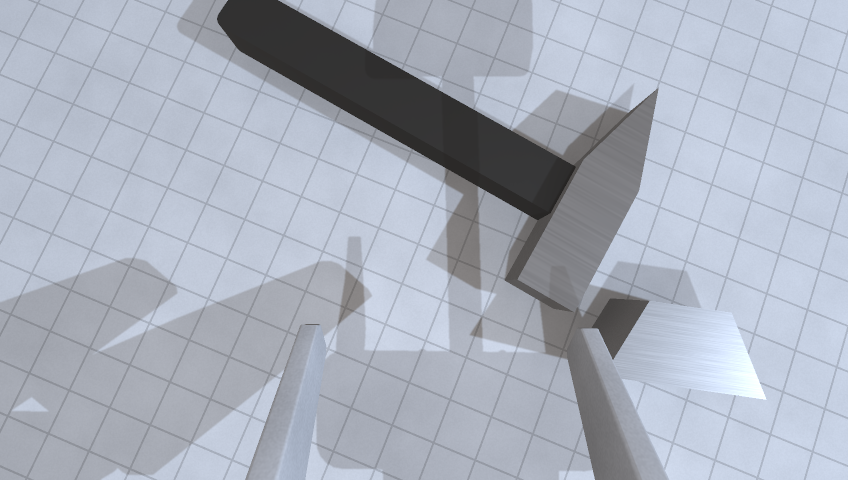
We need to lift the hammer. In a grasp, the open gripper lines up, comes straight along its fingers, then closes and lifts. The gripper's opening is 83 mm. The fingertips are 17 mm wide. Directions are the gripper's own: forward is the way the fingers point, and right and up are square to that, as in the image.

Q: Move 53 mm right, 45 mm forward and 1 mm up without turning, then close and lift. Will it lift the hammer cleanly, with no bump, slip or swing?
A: No

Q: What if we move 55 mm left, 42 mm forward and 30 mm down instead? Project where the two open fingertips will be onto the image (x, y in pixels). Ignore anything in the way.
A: (228, 292) and (411, 295)

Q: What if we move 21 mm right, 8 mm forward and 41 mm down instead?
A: (392, 376) and (591, 379)
